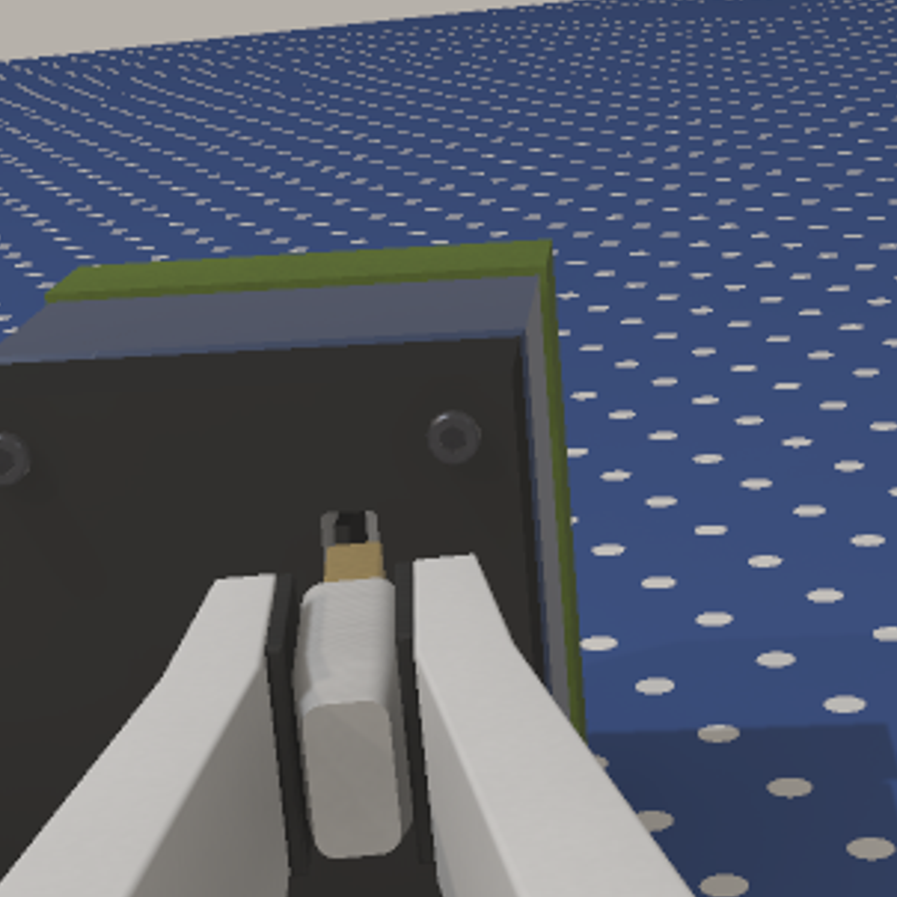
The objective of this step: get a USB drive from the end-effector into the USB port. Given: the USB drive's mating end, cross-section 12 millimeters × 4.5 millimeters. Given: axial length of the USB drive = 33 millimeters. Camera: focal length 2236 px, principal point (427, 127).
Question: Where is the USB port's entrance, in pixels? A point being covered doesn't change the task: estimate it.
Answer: (353, 579)

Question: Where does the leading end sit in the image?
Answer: (361, 612)

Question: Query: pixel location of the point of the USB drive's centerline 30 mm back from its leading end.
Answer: (353, 760)

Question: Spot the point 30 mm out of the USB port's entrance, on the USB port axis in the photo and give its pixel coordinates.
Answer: (303, 711)

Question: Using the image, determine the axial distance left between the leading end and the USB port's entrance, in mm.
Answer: 14 mm

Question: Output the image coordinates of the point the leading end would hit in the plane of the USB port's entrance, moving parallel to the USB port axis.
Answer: (380, 558)

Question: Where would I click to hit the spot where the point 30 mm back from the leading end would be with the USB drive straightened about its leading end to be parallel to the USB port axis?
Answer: (307, 762)

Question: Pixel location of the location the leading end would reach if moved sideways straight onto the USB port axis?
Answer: (332, 635)

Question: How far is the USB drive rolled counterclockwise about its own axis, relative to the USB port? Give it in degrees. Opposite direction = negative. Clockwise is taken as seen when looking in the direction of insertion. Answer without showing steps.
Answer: +1

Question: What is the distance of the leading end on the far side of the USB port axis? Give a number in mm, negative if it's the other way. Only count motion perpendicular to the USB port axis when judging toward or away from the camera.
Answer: -3

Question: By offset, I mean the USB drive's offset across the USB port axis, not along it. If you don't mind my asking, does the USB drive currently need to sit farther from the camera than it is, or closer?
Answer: farther

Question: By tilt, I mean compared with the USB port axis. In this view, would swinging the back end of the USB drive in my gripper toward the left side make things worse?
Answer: No

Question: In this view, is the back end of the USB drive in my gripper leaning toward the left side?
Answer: No

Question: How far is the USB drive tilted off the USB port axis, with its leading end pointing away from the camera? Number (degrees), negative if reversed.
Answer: +2

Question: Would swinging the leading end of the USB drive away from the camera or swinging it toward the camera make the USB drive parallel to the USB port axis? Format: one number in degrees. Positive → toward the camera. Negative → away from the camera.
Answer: +2

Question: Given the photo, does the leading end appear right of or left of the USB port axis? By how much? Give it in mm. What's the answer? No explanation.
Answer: right, 2 mm

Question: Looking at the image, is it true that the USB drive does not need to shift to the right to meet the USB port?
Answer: Yes

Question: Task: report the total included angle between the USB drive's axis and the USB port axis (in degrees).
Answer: 6°
